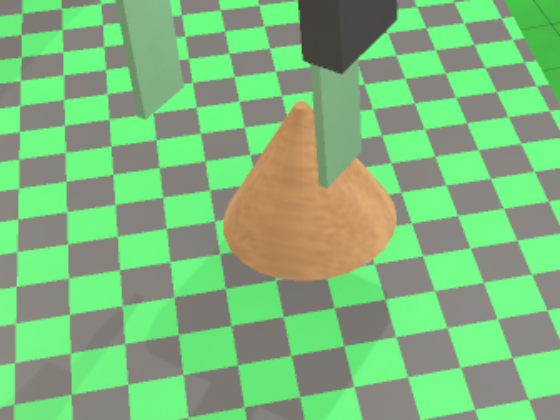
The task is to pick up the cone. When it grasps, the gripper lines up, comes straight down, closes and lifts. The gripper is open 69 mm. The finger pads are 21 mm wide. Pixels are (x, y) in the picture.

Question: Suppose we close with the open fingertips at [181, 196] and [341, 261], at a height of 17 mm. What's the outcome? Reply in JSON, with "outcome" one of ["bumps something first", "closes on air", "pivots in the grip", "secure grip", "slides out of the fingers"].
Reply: {"outcome": "slides out of the fingers"}
